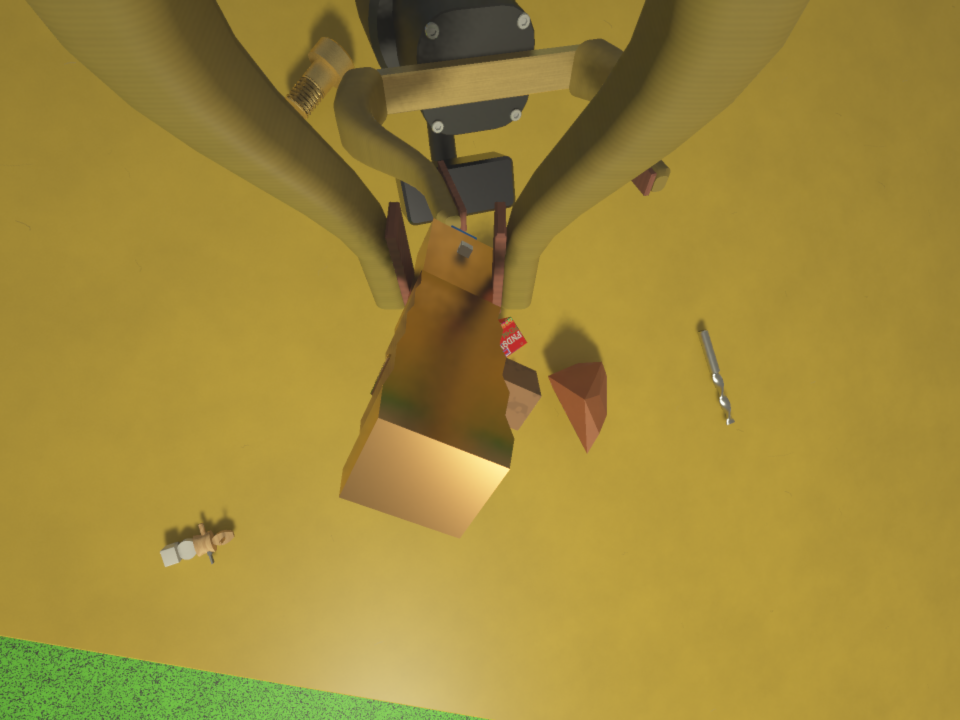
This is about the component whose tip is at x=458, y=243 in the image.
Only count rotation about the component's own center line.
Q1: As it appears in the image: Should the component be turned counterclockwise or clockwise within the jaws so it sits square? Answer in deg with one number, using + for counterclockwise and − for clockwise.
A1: 27
